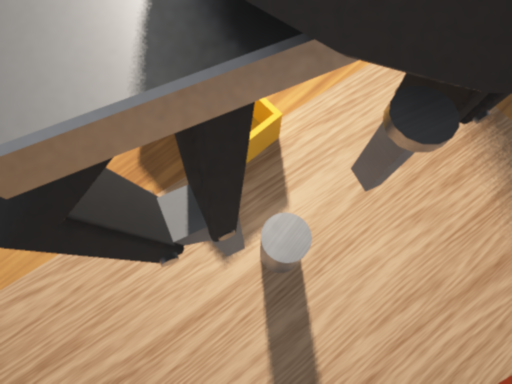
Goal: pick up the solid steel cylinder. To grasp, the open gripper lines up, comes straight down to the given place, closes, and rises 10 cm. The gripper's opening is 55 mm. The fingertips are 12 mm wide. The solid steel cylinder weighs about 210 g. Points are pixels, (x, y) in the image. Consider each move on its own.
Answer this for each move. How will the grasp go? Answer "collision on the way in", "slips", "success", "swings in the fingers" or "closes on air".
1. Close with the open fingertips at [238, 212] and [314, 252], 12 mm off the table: success
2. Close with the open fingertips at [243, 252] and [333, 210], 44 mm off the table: success
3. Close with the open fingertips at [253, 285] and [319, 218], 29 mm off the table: success
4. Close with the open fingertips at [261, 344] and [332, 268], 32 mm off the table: closes on air
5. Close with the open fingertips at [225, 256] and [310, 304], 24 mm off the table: closes on air
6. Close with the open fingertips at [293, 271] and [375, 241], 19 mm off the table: collision on the way in
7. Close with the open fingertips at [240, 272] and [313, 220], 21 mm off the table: success
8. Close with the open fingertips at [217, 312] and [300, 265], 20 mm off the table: collision on the way in
